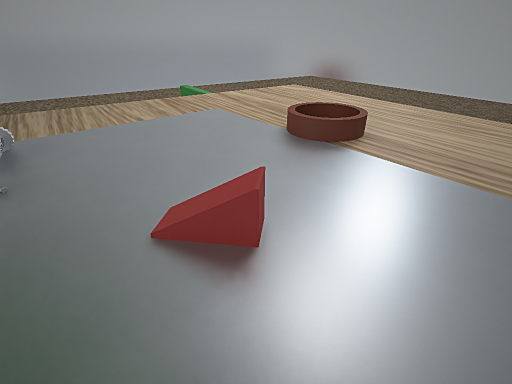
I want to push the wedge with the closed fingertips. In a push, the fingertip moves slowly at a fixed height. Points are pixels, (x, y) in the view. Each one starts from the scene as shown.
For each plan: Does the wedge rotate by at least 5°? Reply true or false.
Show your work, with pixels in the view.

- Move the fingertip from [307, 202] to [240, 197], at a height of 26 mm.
Center of mass: [223, 211]
Looking along the push, its line passes 7 mm left of the center of mass.
Pushing on the left turns it clockwise.
Answer: true

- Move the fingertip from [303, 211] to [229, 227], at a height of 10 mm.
Center of mass: [223, 211]
Looking along the push, its line passes 13 mm left of the center of mass.
Pushing on the left turns it clockwise.
Answer: true

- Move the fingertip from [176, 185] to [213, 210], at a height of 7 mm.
Center of mass: [223, 211]
The line of the push goes through the center of mass.
The fingertip meets that side 50° from head-on, so it slides along it, and the force ends up right of the center of mass.
That turns it counterclockwise.
Answer: true

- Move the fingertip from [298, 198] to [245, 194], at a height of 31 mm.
Center of mass: [223, 211]
Looking along the push, its line passes 12 mm left of the center of mass.
Pushing on the left turns it clockwise.
Answer: true

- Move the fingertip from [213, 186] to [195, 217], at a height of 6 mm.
Center of mass: [223, 211]
Looking along the push, its line passes 18 mm right of the center of mass.
Pushing on the right turns it counterclockwise.
Answer: true

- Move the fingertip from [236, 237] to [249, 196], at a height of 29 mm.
Center of mass: [223, 211]
Looking along the push, its line passes 17 mm right of the center of mass.
Pushing on the right turns it counterclockwise.
Answer: true

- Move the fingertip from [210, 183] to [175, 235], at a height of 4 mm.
Center of mass: [223, 211]
Looking along the push, its line passes 23 mm right of the center of mass.
Pushing on the right turns it counterclockwise.
Answer: true

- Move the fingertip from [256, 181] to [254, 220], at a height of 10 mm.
Center of mass: [223, 211]
Looking along the push, its line passes 18 mm left of the center of mass.
Pushing on the left turns it clockwise.
Answer: true
